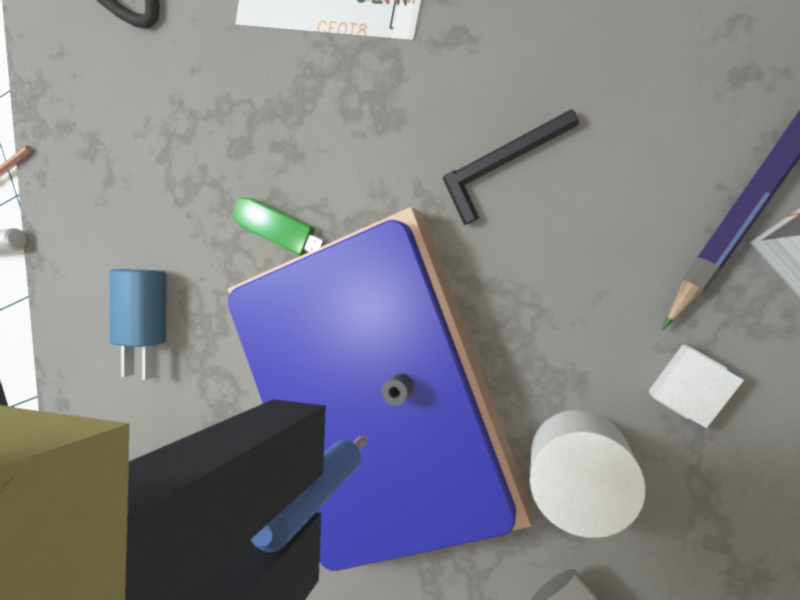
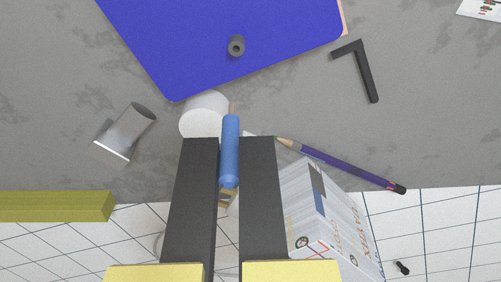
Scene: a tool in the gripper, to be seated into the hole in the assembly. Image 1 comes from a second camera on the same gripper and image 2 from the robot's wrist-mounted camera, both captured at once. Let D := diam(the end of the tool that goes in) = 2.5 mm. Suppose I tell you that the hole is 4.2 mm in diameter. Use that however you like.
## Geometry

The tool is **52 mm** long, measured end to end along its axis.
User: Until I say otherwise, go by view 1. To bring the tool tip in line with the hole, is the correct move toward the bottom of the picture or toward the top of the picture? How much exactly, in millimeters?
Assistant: up, 0.5 mm

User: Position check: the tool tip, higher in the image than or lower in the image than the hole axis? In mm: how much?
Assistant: lower, 0.5 mm

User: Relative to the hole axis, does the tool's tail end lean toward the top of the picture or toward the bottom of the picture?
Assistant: up

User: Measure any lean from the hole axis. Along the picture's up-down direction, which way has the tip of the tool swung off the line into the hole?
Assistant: Downward

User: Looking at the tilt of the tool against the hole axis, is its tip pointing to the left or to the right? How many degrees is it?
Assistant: left, 2°

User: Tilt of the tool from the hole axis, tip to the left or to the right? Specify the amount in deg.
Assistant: left, 2°
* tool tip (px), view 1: (366, 436)
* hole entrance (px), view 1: (394, 392)
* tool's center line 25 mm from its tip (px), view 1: (329, 471)
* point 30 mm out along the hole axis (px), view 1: (364, 417)
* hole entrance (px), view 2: (236, 48)
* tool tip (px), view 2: (231, 100)
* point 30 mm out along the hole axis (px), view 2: (233, 74)
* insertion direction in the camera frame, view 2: [0.02, -0.66, 0.75]
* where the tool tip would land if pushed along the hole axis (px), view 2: (236, 58)
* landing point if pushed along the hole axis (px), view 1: (410, 395)
